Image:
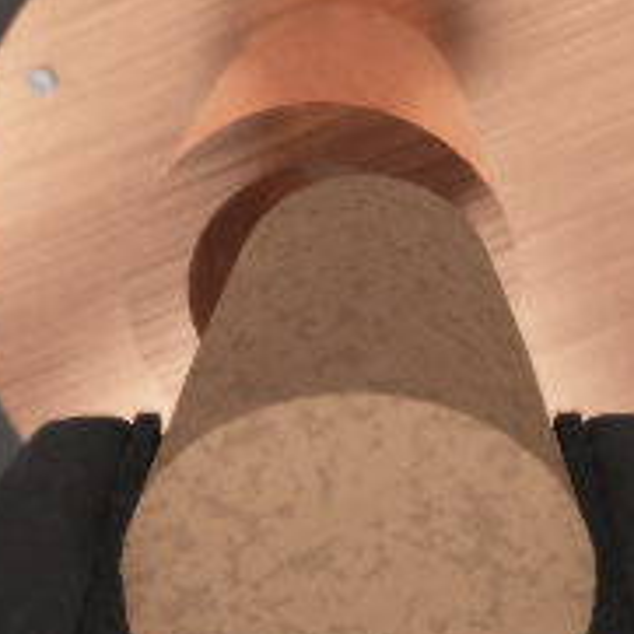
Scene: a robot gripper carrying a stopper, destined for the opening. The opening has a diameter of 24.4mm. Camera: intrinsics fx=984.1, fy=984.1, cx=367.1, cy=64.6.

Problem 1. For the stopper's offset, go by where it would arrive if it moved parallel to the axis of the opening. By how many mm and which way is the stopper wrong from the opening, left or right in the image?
4 mm right

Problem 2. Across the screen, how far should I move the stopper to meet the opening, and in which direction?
4 mm to the left

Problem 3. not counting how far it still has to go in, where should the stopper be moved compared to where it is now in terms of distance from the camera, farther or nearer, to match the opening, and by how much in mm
farther, 4 mm

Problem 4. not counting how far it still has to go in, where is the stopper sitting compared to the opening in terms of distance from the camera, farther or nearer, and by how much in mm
nearer, 4 mm

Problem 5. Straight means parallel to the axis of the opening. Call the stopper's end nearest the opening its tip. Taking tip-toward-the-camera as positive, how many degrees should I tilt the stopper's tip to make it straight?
-6 degrees

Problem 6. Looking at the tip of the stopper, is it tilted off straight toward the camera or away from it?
Toward
